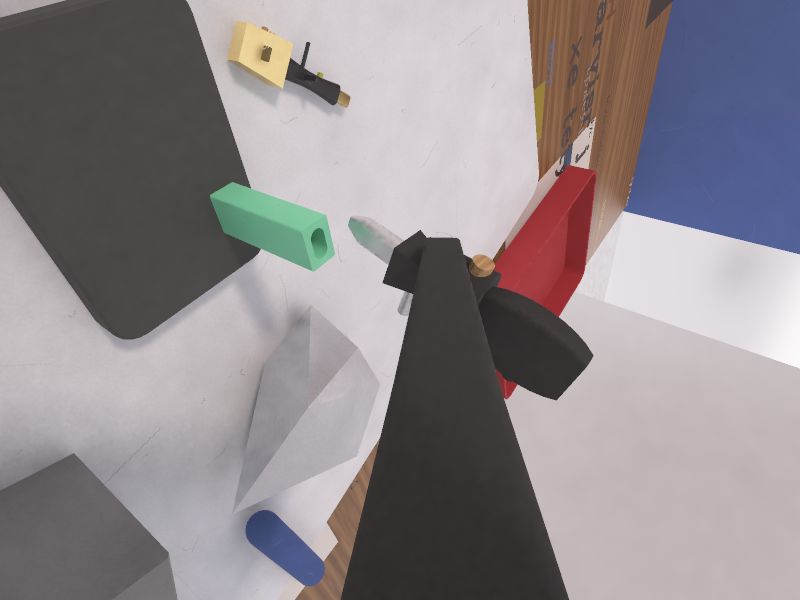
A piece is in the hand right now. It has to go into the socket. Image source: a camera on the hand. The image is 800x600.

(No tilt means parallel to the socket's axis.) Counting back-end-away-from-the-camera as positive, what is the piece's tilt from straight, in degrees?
13 degrees
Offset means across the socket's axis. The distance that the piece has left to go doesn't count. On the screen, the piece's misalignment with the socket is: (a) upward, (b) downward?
(a) upward
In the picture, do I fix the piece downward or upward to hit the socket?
Fix it downward in the picture.
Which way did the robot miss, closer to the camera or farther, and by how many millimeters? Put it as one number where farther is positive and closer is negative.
+7.7 mm
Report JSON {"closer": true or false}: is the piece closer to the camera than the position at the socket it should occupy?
{"closer": false}
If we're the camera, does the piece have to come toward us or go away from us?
toward us
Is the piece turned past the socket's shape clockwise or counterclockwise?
clockwise
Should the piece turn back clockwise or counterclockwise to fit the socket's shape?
counterclockwise
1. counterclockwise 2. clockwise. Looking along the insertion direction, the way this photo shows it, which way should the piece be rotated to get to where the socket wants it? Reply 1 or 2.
1
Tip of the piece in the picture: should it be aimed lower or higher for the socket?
lower
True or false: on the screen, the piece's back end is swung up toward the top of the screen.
False
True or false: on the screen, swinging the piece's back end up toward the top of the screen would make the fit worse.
False
